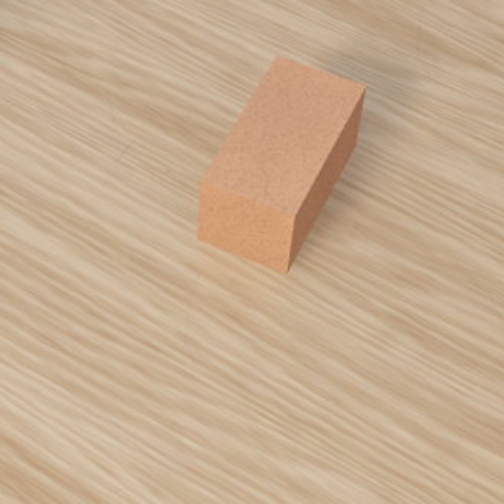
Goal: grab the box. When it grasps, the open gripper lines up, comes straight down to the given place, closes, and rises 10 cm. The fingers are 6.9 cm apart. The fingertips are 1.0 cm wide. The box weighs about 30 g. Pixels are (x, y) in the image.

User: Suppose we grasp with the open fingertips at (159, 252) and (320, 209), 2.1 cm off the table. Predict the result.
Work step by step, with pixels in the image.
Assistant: Way in: a finger hits the box at (318, 172).
Answer: A finger hits the box on the way in.
